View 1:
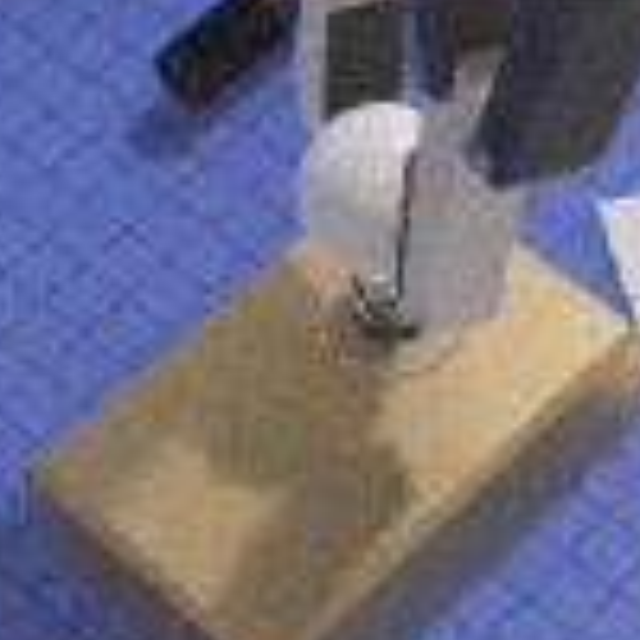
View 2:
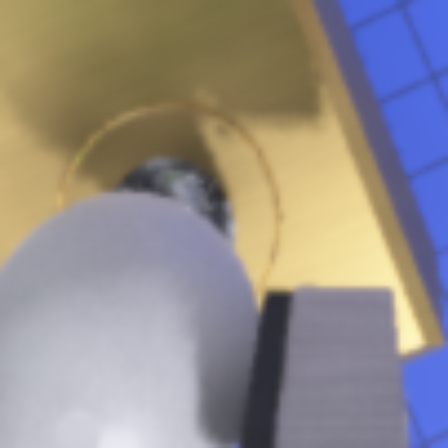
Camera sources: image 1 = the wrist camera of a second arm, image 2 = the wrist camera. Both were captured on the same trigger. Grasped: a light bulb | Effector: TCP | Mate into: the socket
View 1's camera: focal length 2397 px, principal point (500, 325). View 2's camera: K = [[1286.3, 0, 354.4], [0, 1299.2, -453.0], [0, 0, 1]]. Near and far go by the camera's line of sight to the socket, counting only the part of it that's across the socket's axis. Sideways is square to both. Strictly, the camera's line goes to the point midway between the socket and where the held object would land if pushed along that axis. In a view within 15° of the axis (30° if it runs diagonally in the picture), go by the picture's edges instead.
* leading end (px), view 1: (391, 297)
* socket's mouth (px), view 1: (395, 305)
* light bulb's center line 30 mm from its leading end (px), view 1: (382, 175)
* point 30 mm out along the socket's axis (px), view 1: (383, 178)
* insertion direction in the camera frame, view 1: [0.02, 0.57, 0.82]
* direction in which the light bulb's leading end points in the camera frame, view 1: [0.00, 0.54, 0.84]
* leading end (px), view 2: (180, 226)
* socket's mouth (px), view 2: (167, 224)
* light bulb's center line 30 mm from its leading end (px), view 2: (106, 377)
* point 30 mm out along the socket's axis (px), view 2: (105, 375)
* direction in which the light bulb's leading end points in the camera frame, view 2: [0.06, 0.12, 0.99]
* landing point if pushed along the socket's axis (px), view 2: (181, 225)
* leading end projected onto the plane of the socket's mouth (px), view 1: (391, 298)

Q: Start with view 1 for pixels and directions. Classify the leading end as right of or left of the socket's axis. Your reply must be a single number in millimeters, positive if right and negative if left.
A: 0

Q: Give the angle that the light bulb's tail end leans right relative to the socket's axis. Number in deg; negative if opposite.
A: 1

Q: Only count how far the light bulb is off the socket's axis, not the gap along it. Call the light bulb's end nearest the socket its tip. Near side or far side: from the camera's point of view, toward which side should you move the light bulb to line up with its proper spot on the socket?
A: Near side

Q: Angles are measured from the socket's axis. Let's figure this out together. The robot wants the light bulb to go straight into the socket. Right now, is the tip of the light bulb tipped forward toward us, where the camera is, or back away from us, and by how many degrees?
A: Back away from us, 2 degrees.

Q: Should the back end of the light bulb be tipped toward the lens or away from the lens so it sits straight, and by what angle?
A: Away from the lens, 2°
